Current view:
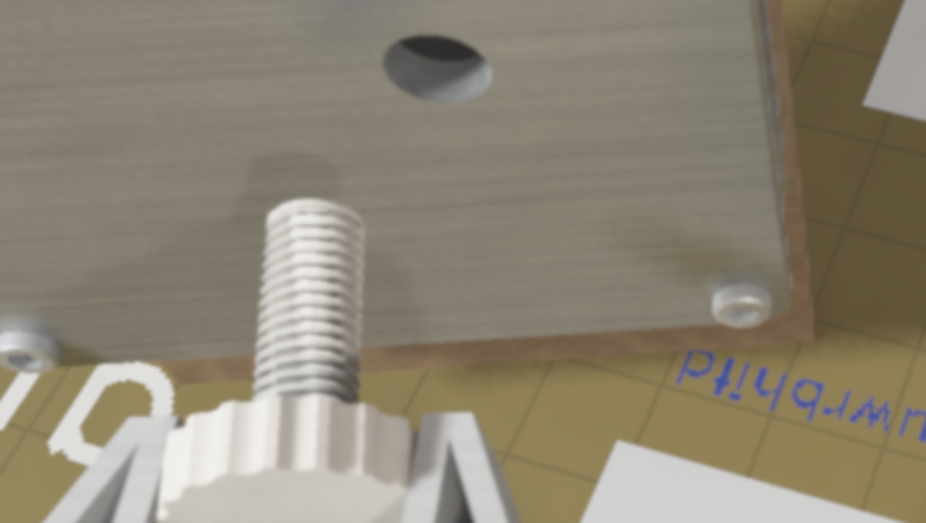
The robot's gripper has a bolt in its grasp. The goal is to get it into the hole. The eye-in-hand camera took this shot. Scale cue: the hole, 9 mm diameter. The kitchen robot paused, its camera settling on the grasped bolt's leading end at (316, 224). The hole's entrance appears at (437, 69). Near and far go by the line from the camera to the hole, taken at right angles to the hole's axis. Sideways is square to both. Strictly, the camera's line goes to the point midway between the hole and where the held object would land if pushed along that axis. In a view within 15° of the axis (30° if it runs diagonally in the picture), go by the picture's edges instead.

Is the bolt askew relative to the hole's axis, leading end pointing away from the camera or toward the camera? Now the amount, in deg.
1° away
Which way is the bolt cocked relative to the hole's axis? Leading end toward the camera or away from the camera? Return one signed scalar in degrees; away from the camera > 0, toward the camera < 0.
1
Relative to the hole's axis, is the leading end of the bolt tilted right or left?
Left
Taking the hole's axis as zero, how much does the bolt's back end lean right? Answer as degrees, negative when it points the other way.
4
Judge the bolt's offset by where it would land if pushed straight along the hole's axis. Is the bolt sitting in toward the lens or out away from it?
out
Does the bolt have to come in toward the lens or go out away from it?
in
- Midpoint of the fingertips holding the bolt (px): (323, 443)
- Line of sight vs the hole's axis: 51°
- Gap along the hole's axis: 12.0 mm
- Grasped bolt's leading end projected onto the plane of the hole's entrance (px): (332, 110)
